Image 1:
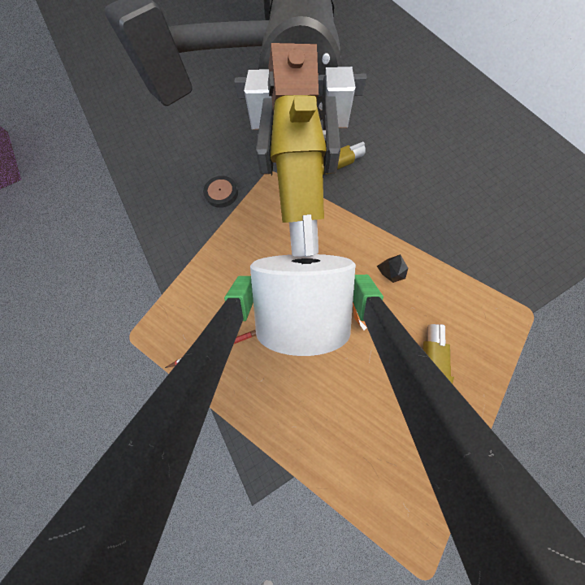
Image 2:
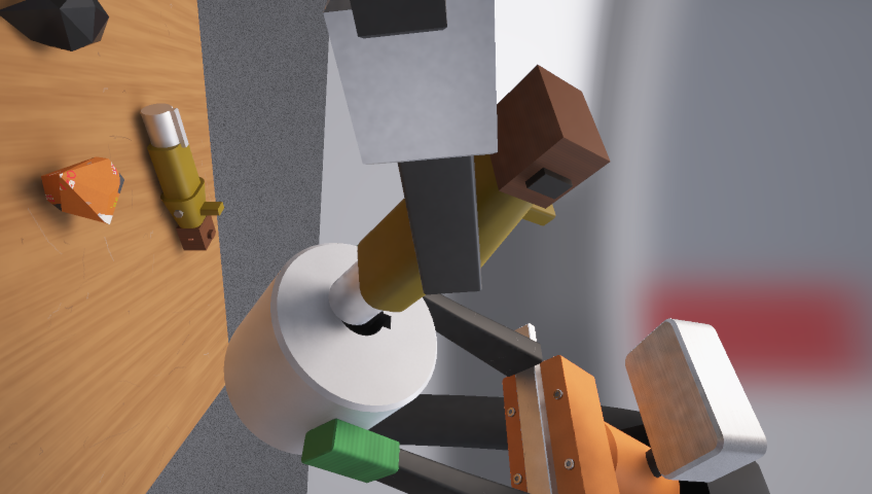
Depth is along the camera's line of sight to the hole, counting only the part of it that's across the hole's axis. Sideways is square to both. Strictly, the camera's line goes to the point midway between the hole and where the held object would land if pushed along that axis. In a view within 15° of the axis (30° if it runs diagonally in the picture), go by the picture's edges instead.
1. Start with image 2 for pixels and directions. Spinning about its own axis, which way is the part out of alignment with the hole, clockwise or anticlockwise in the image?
It's out anticlockwise.
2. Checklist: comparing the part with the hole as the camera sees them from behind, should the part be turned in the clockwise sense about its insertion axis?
Yes
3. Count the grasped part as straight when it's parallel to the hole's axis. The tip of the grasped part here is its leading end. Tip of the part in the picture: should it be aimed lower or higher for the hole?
lower
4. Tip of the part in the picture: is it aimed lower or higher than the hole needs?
higher
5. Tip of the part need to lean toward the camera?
Yes
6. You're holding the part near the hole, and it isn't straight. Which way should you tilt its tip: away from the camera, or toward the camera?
toward
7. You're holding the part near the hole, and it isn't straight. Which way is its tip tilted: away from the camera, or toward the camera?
away
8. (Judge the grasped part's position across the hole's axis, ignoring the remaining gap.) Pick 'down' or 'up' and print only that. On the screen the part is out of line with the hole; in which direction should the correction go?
down
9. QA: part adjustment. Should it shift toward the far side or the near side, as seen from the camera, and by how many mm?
Far side, 3.2 mm
